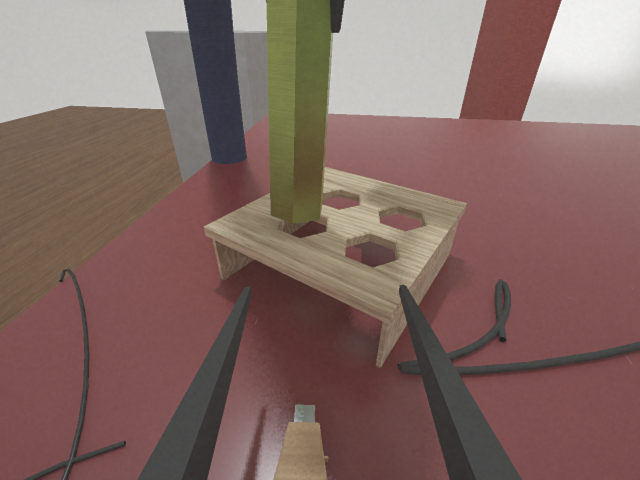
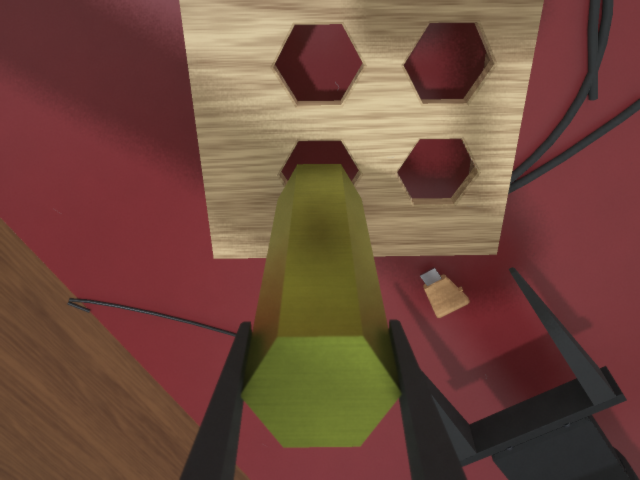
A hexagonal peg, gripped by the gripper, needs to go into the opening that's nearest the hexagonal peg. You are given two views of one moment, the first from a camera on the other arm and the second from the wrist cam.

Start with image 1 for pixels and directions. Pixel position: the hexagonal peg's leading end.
[297, 211]
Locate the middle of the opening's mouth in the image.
[303, 223]
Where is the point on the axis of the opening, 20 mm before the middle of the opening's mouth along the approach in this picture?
[303, 198]
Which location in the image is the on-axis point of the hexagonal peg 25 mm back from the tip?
[298, 176]
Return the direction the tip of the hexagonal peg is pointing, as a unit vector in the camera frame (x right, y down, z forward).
[-0.06, 0.88, 0.48]
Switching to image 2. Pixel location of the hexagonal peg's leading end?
[319, 199]
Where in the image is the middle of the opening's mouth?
[320, 175]
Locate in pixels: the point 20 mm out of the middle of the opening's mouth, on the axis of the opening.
[320, 194]
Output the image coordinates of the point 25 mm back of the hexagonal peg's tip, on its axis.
[319, 220]
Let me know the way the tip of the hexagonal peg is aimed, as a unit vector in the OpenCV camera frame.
[0.00, -0.42, 0.91]
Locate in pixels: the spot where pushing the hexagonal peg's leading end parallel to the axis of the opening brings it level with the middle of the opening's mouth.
[319, 187]
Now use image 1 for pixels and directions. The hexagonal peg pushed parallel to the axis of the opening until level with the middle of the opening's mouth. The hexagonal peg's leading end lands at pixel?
[297, 226]
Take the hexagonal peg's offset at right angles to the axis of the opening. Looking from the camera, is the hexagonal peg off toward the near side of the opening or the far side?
Near side
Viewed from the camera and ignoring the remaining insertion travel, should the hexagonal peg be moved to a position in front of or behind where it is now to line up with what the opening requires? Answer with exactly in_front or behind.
behind
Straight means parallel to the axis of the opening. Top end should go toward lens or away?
toward
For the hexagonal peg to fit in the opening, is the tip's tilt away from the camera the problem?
No
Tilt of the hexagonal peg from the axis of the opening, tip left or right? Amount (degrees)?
Left, 3°
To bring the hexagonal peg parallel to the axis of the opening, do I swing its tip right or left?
Right
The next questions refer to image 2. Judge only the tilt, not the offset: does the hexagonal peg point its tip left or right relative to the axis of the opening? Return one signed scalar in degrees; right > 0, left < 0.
0
